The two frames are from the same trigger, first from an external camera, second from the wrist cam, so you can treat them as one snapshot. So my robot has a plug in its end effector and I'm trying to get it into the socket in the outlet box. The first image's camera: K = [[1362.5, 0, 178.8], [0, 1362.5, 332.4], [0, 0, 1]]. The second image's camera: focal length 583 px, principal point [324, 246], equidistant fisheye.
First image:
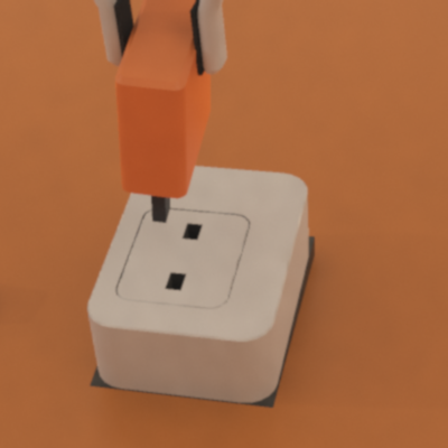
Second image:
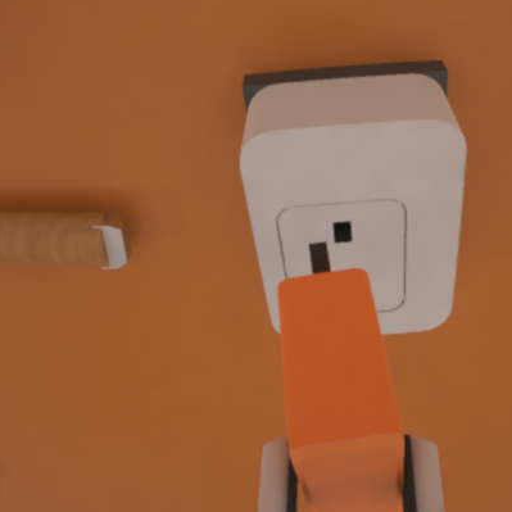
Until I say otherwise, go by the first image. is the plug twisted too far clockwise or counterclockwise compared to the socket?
counterclockwise
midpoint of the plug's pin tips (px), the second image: [324, 284]
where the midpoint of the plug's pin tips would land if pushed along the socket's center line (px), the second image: [322, 239]

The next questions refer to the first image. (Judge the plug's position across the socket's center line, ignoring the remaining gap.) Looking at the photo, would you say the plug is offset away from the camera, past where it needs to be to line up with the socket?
Yes

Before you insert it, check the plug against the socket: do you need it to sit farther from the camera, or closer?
Closer
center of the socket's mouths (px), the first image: [184, 256]
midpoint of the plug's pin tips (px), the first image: [168, 190]
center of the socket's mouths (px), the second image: [344, 263]
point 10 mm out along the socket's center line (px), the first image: [181, 230]
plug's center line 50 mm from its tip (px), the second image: [352, 474]

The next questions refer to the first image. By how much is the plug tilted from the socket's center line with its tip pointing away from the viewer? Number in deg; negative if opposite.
3

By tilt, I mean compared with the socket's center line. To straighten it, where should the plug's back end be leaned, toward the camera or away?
It should be leaned away from the camera.

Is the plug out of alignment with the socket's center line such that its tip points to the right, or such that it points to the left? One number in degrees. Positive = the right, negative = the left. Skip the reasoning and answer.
-4

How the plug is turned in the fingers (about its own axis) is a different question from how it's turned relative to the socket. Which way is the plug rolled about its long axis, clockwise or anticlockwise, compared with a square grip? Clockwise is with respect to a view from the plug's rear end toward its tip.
anticlockwise
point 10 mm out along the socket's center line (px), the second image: [346, 289]
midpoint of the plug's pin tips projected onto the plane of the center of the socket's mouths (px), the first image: [173, 233]
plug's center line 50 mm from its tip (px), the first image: [164, 49]

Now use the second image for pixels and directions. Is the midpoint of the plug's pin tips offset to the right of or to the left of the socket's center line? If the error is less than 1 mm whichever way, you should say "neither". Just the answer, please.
left

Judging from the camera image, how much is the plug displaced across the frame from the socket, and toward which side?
6 mm toward the left
